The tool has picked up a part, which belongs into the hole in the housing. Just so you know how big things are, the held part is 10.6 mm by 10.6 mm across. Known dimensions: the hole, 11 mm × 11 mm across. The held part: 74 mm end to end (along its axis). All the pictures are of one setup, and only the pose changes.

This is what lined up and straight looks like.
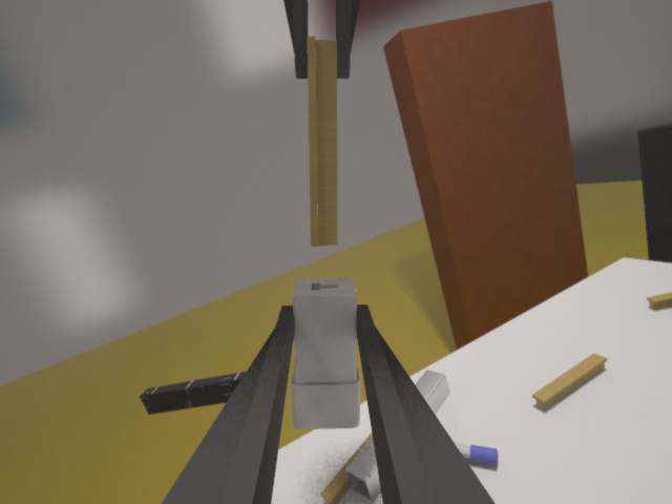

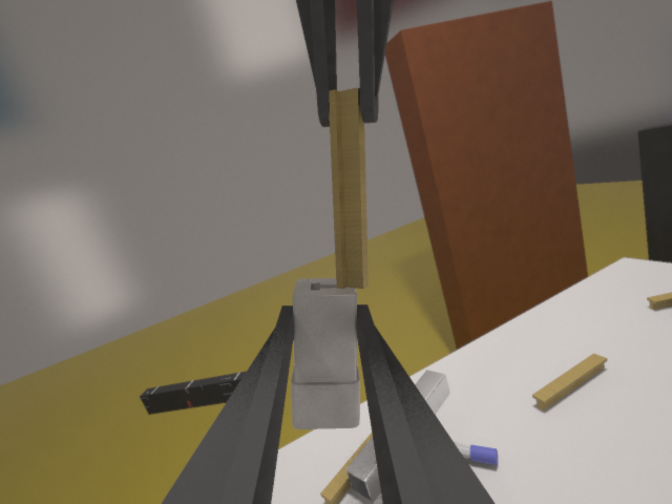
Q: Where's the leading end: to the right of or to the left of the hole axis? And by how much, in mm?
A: 12.1 mm right
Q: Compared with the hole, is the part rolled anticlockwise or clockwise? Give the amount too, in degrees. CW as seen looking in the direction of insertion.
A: 32.3° clockwise
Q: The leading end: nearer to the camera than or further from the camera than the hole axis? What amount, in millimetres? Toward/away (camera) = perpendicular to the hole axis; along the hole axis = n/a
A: 1.5 mm nearer
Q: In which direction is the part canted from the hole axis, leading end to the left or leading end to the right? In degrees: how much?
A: 2.2° right
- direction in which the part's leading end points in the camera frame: [0.04, 0.98, 0.19]

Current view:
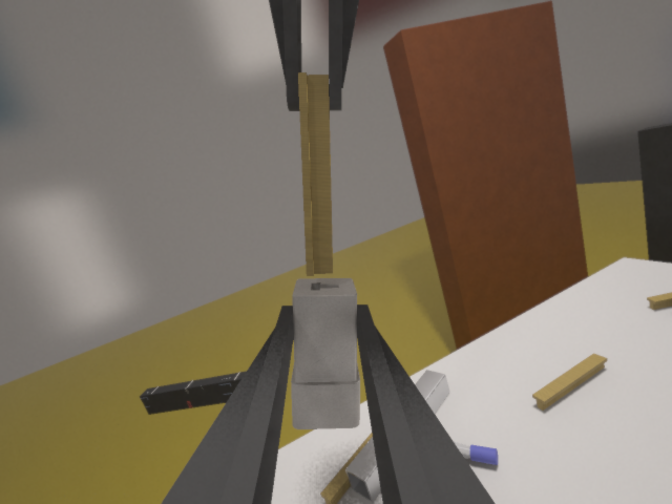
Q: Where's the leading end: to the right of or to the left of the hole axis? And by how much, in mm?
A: 1.8 mm left
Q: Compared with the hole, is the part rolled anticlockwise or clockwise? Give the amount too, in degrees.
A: 2.4° clockwise
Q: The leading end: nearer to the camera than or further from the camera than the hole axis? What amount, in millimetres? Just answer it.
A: 1.3 mm further
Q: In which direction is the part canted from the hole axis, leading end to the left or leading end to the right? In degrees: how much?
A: 1.0° right
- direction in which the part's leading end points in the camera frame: [0.02, 0.97, 0.23]

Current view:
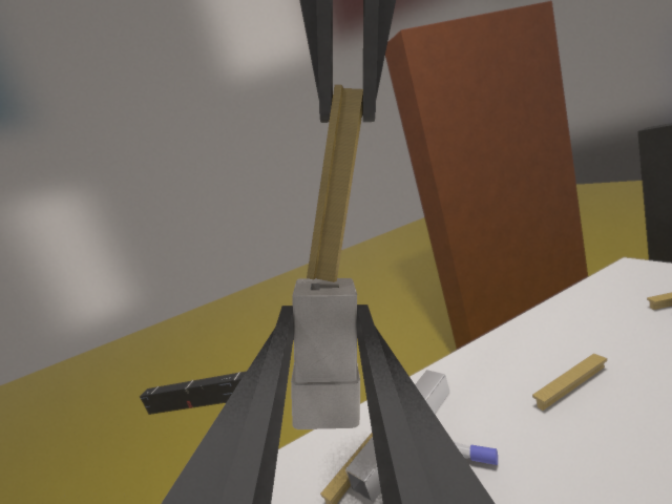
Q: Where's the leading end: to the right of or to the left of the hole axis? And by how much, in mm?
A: 0.7 mm left
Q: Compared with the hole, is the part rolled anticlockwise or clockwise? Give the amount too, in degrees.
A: 17.3° clockwise
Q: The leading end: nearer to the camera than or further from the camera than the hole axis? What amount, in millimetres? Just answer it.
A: 2.2 mm nearer
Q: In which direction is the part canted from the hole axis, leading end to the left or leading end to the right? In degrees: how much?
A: 9.0° left
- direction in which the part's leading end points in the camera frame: [-0.15, 0.98, 0.09]

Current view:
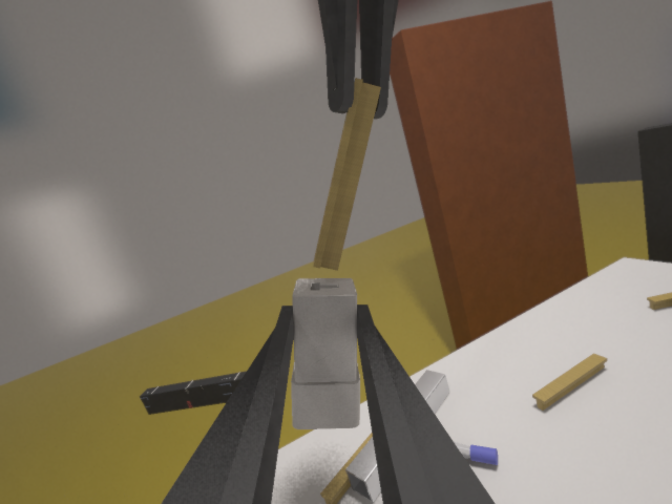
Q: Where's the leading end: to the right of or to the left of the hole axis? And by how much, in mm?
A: 0.3 mm right
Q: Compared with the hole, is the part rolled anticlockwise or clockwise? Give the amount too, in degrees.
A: 1.7° anticlockwise
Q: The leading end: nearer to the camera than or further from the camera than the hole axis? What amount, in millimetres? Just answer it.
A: 5.0 mm further
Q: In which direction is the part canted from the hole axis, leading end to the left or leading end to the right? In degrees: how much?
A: 13.2° left
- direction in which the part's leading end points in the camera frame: [-0.22, 0.96, 0.15]
